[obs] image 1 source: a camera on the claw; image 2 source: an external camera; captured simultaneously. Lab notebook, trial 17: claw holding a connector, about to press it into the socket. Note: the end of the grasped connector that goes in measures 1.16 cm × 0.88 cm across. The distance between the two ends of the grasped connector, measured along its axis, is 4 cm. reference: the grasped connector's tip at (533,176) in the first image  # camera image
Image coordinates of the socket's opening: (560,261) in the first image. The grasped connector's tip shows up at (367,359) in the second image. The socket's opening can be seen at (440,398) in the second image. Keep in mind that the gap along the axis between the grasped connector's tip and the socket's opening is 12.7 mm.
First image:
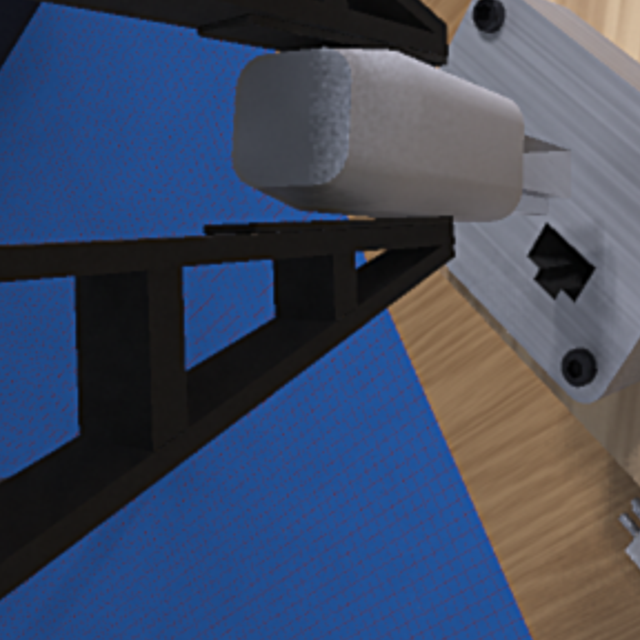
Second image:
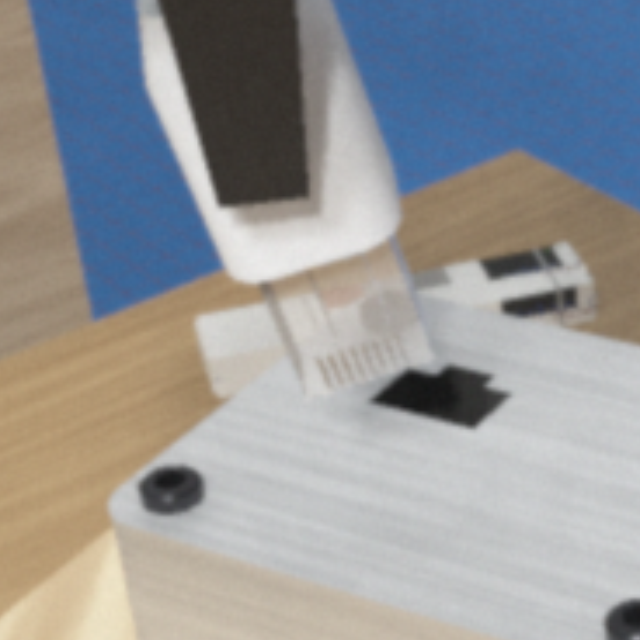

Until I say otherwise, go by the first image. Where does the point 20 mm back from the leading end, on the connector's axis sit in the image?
(440,154)
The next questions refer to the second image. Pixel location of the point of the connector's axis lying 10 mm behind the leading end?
(331,269)
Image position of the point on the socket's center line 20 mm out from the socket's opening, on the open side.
(418,210)
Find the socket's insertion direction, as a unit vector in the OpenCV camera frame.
[0.07, 0.82, 0.57]
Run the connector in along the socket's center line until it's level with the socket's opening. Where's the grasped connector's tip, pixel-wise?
(384,480)
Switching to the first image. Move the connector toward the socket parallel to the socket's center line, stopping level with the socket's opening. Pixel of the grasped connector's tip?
(589,178)
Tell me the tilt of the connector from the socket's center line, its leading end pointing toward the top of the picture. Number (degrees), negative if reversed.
-5
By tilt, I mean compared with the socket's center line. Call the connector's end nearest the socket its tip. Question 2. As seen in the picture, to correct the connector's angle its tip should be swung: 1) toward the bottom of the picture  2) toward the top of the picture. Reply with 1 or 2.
2
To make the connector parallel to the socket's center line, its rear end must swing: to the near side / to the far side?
Far side
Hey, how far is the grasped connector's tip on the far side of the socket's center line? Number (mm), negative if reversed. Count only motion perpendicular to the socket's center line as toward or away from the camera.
-6.6
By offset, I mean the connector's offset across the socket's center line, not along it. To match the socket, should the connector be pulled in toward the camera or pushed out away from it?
Pushed out
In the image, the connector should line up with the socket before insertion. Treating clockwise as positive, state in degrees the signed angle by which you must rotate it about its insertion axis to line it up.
+39°
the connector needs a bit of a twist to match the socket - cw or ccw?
cw
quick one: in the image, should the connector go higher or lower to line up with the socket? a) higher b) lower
b
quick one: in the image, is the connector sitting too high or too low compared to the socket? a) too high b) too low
a
